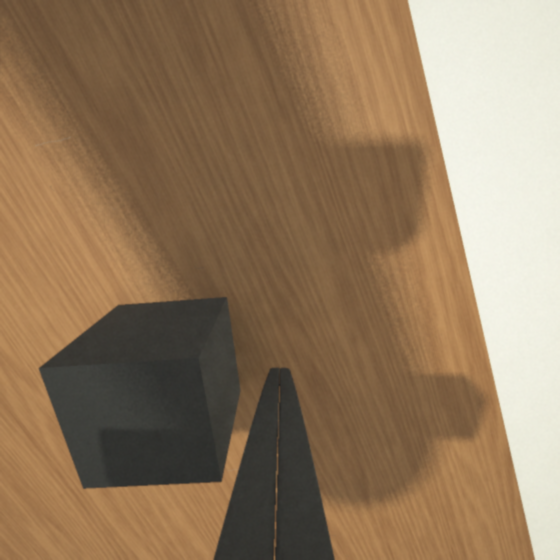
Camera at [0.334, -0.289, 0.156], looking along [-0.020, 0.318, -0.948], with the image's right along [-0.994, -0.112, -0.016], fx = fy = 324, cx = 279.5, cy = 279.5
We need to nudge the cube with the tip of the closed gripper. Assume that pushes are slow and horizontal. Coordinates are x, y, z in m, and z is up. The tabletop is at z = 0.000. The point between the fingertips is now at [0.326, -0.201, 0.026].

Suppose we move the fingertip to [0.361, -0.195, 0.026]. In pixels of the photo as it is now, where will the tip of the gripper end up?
[203, 374]

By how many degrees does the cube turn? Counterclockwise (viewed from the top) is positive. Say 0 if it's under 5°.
0
